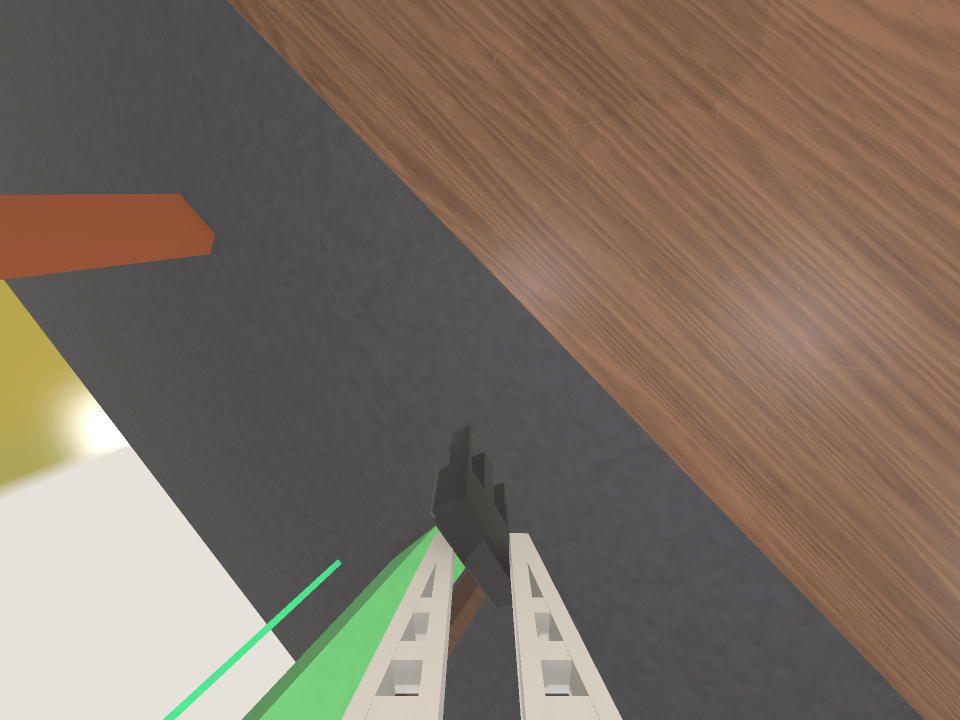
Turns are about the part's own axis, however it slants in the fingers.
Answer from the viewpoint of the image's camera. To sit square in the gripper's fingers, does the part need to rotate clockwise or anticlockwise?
clockwise
